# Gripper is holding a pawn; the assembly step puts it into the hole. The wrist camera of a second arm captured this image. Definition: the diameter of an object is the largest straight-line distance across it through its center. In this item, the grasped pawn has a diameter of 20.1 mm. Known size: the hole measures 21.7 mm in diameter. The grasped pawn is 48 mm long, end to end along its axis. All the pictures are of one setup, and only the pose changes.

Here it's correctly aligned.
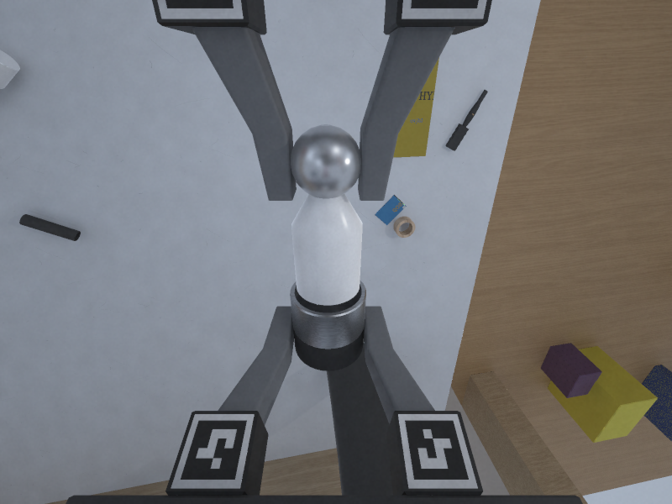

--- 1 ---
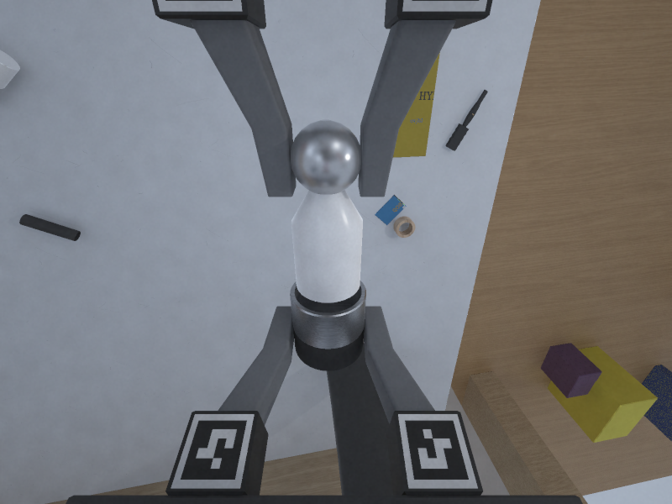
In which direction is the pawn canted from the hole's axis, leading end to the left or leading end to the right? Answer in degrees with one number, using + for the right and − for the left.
0.0
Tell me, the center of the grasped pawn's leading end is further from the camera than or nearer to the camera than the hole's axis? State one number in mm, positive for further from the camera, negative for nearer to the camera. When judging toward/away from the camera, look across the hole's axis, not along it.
-0.2
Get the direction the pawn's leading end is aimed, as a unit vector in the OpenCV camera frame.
[0.00, 0.86, 0.51]

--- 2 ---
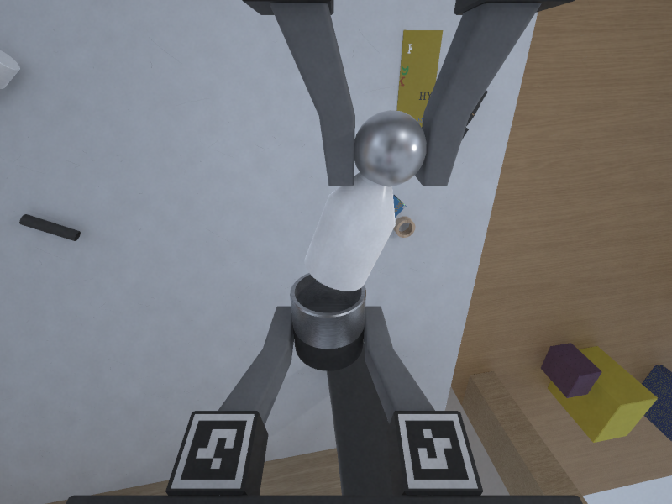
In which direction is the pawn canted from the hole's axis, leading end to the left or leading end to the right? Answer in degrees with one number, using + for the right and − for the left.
-20.6
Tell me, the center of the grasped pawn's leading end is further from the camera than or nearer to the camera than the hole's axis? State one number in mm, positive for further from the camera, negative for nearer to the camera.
0.4
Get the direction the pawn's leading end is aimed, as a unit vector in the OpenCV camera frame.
[-0.35, 0.80, 0.48]

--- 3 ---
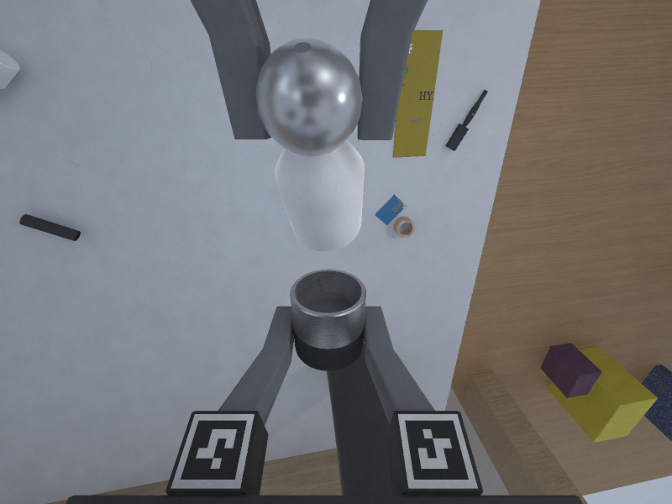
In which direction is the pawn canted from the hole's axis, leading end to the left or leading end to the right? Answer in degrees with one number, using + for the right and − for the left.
3.6
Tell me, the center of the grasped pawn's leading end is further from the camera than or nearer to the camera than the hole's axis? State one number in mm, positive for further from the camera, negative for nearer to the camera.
1.8
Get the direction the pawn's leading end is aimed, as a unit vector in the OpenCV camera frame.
[0.05, 0.44, 0.90]
